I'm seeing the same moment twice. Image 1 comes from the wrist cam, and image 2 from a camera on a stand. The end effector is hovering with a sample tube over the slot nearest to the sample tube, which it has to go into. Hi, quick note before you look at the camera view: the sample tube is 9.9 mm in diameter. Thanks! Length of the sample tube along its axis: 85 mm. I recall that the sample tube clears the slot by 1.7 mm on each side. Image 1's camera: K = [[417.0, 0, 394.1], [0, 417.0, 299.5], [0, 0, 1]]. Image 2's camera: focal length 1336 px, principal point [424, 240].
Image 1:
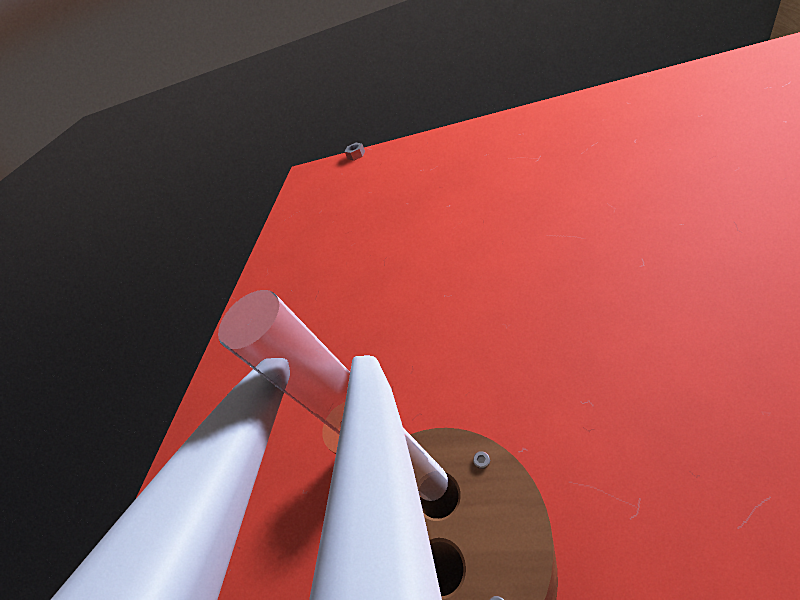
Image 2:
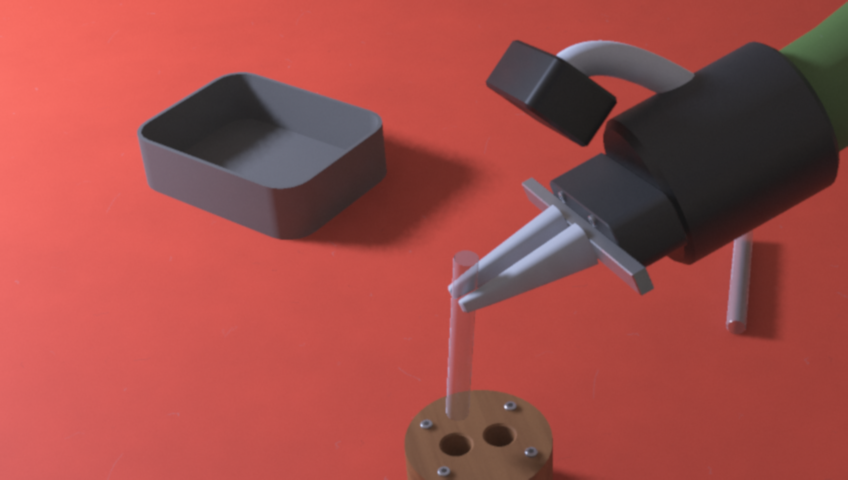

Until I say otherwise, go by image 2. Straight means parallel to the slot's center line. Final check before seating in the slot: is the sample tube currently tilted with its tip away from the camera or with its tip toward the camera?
It is tilted with its tip 3° away from the camera.
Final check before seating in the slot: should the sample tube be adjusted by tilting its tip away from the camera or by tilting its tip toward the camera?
It should be adjusted by tilting its tip 3° toward the camera.
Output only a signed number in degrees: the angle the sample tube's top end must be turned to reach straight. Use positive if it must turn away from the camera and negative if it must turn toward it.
3
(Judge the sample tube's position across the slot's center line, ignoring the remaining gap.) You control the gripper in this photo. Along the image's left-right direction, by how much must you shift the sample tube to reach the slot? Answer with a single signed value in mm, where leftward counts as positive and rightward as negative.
+1.3 mm
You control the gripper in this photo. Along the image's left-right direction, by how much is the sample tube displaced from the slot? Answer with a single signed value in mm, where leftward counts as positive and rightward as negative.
-1.3 mm
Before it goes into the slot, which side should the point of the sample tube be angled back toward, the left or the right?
It should be angled back toward the right.
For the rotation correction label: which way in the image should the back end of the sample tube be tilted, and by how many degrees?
Left, 5°
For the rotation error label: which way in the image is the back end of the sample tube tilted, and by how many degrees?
Right, 5°
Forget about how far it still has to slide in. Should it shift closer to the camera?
Yes
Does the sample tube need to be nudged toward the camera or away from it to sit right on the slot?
Toward it
